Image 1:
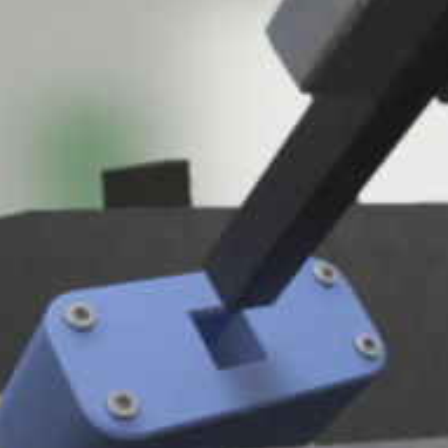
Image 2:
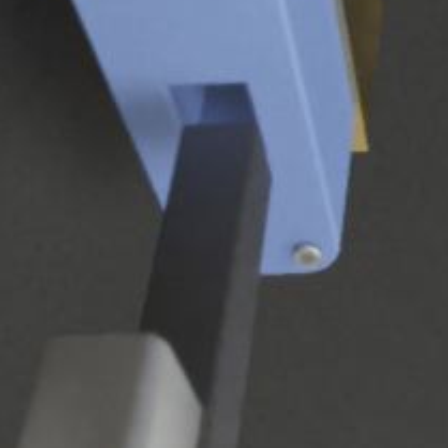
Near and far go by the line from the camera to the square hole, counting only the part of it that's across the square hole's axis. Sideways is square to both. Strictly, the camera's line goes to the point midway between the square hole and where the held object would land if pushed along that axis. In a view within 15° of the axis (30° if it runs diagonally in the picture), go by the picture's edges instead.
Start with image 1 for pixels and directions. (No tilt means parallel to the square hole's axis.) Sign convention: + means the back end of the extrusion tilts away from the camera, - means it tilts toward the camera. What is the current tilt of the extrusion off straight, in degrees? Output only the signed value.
+2

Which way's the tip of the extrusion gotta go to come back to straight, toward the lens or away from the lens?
Away

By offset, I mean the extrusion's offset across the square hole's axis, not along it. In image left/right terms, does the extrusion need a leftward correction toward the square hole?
No

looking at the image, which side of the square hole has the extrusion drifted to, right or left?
left
